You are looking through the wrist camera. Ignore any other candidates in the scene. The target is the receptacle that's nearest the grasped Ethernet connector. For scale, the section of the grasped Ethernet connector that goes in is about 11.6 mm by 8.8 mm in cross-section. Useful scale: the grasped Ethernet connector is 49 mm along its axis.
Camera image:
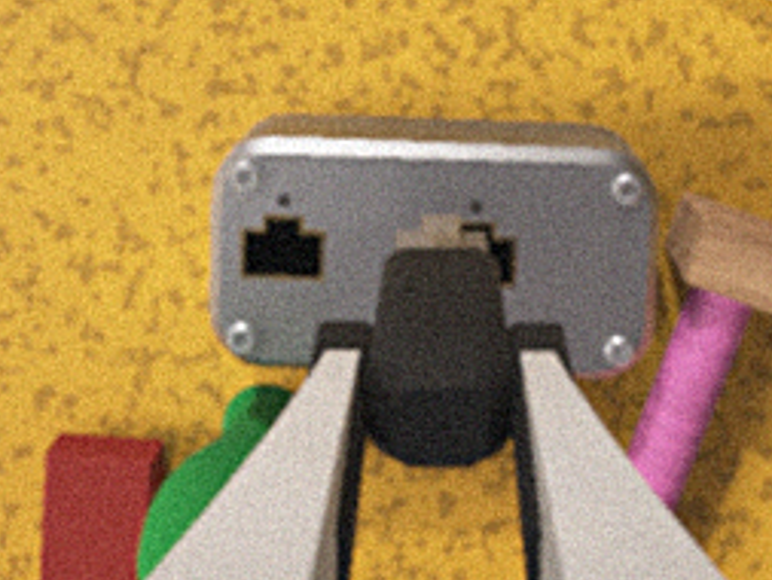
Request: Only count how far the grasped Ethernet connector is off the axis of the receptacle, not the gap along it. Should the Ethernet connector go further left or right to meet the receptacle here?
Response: right
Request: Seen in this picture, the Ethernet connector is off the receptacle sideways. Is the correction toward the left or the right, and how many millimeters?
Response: Toward the right, 4.7 mm
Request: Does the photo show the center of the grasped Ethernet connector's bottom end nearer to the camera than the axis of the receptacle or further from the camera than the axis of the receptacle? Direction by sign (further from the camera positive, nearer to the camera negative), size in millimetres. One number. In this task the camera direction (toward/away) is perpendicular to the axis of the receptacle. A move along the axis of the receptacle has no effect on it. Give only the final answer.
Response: -8.6
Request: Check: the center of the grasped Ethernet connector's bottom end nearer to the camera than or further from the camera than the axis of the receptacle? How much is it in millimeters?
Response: nearer, 8.6 mm
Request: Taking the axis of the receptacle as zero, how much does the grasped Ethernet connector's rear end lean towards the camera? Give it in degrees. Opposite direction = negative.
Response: -1
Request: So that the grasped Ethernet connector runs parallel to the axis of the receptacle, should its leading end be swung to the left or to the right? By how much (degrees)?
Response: 0 degrees
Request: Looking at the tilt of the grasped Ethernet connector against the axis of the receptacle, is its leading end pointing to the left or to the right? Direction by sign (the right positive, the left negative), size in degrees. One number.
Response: 0
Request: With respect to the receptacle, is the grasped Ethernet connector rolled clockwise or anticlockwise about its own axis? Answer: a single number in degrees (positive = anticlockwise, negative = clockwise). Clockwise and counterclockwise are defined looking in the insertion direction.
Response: 1
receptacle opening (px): (474, 260)
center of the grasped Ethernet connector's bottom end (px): (440, 254)
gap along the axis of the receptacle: 23.5 mm
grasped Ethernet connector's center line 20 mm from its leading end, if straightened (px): (439, 309)
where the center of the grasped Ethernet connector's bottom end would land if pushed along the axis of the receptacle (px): (441, 206)
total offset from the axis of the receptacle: 9.8 mm
